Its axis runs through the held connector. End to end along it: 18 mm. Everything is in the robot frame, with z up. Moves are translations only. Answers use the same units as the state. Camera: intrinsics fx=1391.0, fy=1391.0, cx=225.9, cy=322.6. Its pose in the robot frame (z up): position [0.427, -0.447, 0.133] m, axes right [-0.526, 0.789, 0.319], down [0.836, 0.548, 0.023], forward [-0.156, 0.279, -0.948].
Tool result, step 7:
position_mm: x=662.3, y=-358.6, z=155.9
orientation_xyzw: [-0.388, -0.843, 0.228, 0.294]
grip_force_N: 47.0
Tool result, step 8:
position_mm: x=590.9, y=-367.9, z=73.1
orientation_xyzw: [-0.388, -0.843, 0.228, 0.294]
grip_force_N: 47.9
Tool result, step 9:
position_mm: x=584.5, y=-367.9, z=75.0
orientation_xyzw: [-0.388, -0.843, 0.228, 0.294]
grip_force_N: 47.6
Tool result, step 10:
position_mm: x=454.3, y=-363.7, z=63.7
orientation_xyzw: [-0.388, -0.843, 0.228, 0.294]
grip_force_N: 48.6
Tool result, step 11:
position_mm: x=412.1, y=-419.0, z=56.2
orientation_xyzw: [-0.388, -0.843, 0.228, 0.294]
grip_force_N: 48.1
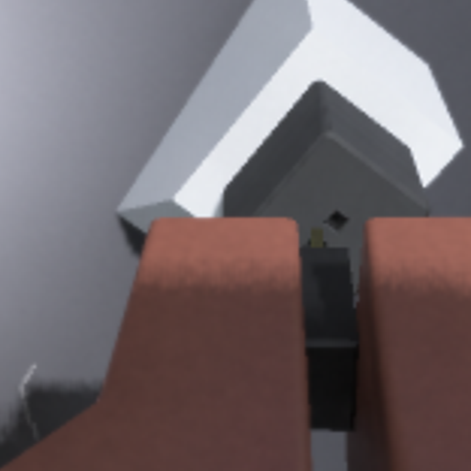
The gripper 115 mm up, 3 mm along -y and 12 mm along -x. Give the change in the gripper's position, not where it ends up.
x=-12.0, y=-3.0, z=115.0
